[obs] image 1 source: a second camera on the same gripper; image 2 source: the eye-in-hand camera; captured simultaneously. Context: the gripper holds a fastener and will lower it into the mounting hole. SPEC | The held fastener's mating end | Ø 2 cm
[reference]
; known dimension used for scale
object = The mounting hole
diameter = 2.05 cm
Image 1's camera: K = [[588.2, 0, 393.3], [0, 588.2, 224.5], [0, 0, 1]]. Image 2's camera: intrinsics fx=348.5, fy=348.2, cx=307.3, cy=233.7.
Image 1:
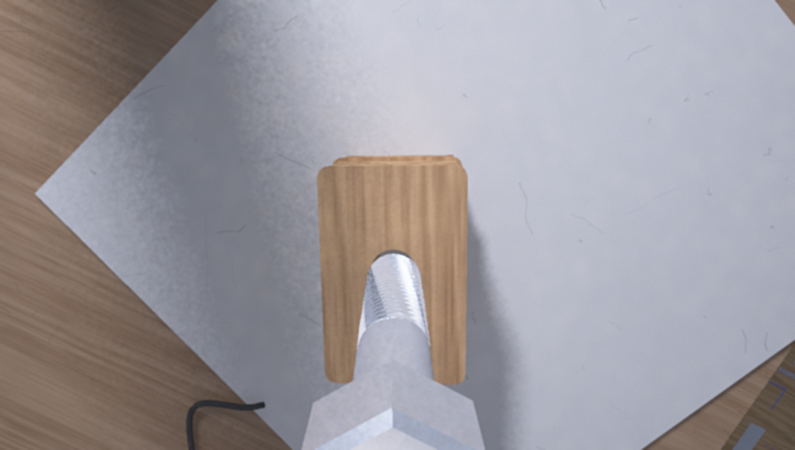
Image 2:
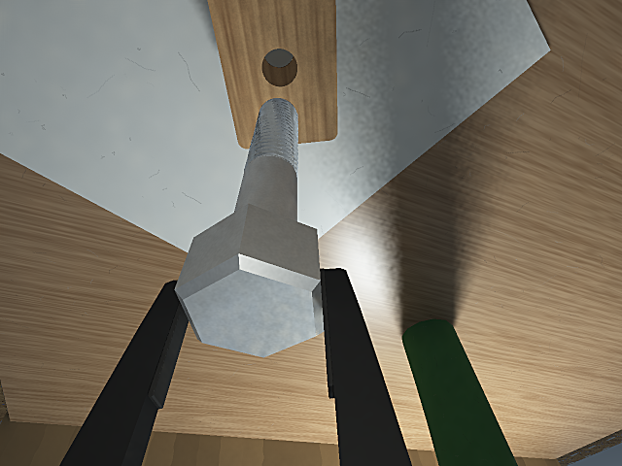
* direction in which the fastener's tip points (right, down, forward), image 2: [-0.02, -0.63, 0.78]
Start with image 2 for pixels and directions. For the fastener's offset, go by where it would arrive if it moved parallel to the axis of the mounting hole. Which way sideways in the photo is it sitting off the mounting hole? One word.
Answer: left
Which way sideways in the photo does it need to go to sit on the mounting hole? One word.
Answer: right
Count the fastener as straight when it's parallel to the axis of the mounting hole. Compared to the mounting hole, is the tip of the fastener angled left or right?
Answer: Right.
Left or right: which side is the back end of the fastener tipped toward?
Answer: Left
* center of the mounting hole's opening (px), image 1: (393, 271)
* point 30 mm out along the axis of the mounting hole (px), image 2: (280, 84)
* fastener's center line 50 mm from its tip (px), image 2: (272, 165)
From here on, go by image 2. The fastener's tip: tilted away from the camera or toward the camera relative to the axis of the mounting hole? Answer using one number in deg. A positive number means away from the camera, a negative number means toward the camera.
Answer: +1.2
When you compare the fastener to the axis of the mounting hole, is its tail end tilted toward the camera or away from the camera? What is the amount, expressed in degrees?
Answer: toward, 1.2°
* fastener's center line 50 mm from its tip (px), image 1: (393, 333)
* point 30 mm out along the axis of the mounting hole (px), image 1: (389, 292)
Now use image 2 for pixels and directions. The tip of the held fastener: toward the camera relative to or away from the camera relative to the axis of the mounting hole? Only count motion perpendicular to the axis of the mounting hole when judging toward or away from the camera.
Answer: away
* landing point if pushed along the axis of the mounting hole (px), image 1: (399, 248)
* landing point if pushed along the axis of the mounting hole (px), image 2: (277, 87)
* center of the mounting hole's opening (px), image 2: (279, 68)
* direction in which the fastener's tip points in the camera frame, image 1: [0.00, -0.23, 0.97]
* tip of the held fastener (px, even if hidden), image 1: (393, 278)
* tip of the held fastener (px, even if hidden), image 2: (278, 117)
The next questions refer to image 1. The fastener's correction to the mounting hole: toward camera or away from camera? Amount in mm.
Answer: Away from camera, 11.0 mm.
